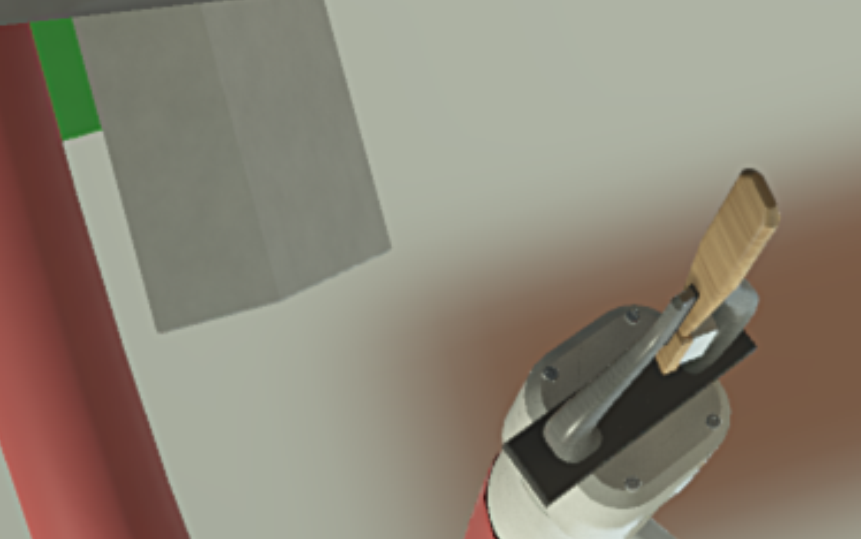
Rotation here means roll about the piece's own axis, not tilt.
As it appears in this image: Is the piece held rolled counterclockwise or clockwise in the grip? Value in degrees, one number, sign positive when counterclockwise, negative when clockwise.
-15

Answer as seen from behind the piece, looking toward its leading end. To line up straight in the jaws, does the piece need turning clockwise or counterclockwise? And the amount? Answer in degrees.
15° clockwise

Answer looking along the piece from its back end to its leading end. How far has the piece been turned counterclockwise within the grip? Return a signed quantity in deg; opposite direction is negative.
+15

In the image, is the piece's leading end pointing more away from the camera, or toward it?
Toward
